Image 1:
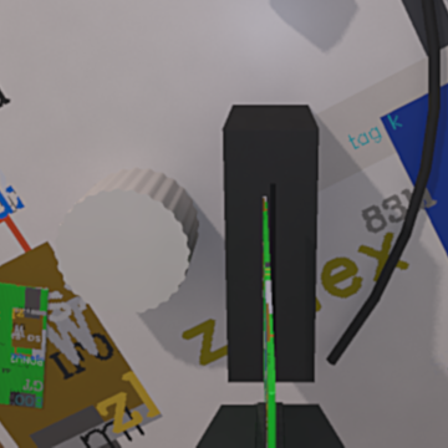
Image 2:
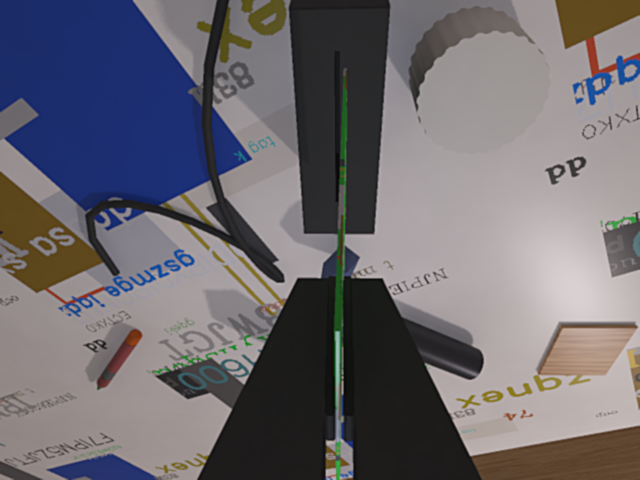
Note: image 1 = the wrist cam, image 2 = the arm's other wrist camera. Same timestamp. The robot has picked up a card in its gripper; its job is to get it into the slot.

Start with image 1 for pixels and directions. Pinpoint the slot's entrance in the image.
[272, 270]

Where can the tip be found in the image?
[265, 287]

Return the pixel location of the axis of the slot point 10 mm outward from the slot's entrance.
[273, 285]

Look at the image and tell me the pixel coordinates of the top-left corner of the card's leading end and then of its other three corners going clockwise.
[263, 201], [266, 201], [266, 368], [263, 368]

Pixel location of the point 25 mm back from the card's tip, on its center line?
[266, 333]

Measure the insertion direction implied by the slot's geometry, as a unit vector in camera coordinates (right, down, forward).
[-0.01, -0.22, 0.97]

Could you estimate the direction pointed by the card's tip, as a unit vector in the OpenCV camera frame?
[-0.03, -0.21, 0.98]

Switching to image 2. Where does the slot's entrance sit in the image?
[337, 135]

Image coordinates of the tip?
[344, 153]

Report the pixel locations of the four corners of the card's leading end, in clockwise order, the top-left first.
[343, 73], [347, 73], [345, 217], [342, 217]

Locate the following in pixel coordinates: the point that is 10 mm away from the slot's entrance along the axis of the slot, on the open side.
[337, 151]

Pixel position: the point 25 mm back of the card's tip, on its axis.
[343, 204]

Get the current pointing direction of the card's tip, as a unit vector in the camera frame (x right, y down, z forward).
[0.05, -0.68, 0.73]

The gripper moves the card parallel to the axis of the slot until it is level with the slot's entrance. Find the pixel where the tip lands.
[344, 135]

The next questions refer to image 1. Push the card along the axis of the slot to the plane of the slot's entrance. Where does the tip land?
[265, 270]

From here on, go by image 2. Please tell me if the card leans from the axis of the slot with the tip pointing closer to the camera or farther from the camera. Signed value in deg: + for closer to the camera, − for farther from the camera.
1

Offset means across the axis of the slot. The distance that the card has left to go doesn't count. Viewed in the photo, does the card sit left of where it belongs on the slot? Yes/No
No

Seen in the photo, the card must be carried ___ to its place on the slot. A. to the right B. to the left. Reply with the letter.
B

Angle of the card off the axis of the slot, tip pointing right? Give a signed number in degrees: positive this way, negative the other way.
1

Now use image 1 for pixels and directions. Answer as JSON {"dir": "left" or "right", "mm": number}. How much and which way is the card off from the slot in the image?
{"dir": "left", "mm": 2}

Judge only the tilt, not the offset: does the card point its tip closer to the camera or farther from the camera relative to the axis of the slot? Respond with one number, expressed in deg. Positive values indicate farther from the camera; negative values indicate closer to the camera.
1
